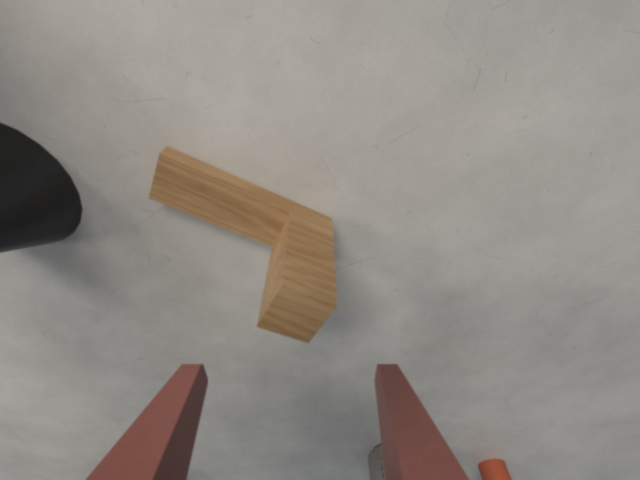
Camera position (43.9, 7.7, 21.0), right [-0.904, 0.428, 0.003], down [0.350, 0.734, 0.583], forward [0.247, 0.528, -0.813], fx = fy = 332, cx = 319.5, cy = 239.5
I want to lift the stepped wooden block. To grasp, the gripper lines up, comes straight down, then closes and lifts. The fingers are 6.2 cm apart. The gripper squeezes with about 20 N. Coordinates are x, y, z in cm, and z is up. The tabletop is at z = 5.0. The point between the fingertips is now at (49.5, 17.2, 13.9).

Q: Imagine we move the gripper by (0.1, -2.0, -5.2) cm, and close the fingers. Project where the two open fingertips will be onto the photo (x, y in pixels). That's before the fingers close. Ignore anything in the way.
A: (209, 247) and (343, 247)

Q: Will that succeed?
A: Yes.

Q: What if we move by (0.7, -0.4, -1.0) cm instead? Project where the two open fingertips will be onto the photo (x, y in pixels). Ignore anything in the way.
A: (191, 348) and (351, 347)

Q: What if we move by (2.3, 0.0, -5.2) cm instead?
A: (197, 290) and (319, 290)
